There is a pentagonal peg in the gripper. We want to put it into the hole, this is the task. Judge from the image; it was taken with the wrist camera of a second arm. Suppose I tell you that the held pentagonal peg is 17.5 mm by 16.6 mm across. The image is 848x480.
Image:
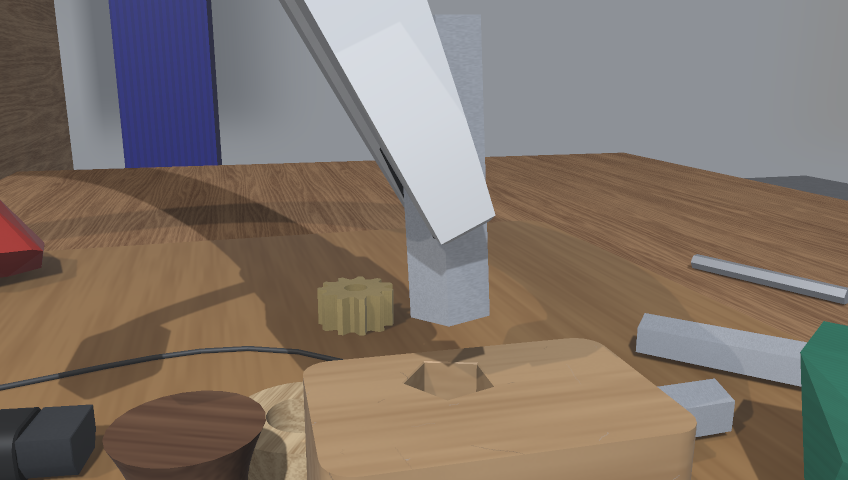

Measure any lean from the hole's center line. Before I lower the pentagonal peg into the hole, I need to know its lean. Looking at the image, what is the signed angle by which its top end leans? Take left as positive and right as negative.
3.1°
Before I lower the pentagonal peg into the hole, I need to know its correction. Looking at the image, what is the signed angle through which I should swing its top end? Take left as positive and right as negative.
-3.1°
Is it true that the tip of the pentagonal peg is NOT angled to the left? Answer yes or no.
yes
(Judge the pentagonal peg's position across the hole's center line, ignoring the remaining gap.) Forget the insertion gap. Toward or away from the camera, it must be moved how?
Toward the camera
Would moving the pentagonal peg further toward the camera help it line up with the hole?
Yes
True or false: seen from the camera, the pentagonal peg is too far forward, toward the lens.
False
